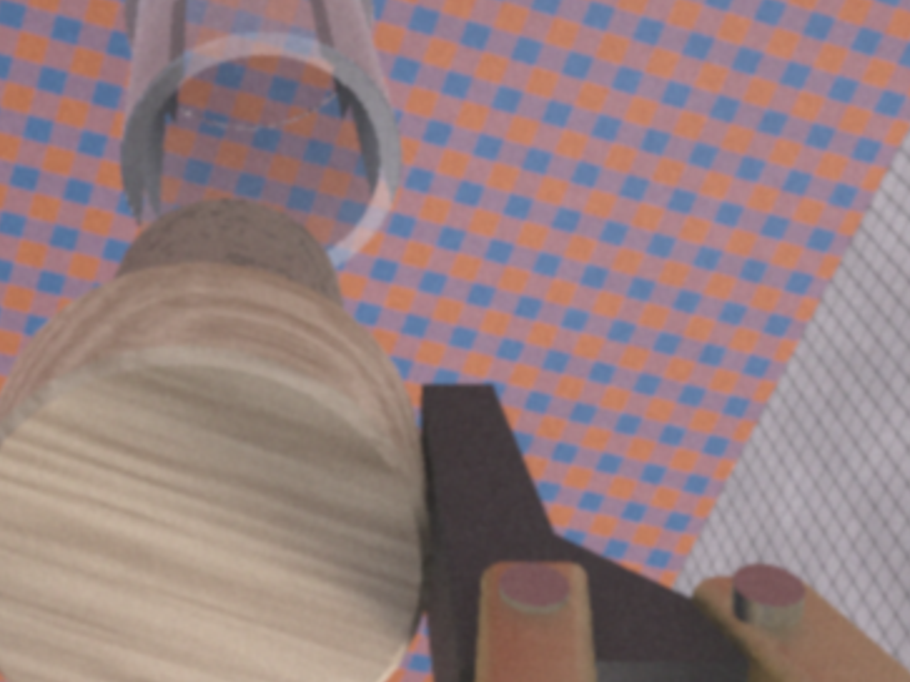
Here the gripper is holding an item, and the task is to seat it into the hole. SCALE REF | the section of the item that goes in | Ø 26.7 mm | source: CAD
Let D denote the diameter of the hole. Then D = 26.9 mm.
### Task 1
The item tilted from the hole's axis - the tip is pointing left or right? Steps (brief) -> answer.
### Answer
Tip at [227, 305]
30 mm back along its center line: [206, 455]
If it were straight, that would be at [231, 481]
The difference has a component of 23.5 px left
At about 11.42 px/mm, that's 23.5 / 11.42 = 2.1 mm
Its tail end leans asin(2.1 / 30) = 4° that way, so its tip points right
=> Right
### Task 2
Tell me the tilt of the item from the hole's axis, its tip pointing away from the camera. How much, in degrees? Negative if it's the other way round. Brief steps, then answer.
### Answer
Tip at [227, 305]
30 mm back along its center line: [206, 455]
If it were straight, that would be at [231, 481]
The difference has a component of 25.7 px towards the camera
At about 9.39 px/mm, that's 25.7 / 9.39 = 2.7 mm
Its tail end leans asin(2.7 / 30) = 5° that way, so its tip points away from the camera
=> 5
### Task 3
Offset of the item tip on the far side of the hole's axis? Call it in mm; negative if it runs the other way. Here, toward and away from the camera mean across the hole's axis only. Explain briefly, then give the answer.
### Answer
Tip at [227, 305], hole at [262, 166]
Gap along the axis ≈ 12.9 mm
Pushed straight in, it lands at [225, 248]
Its miss has a component of 79.9 px away from the camera
Scale that way ≈ 7.84 px/mm
Offset = 79.9 / 7.84 = 10.2 mm
=> 10.2
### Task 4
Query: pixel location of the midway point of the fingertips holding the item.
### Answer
[207, 465]
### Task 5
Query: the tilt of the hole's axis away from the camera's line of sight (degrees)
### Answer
25
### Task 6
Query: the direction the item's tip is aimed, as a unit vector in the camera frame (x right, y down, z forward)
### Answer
[0.00, -0.30, 0.95]
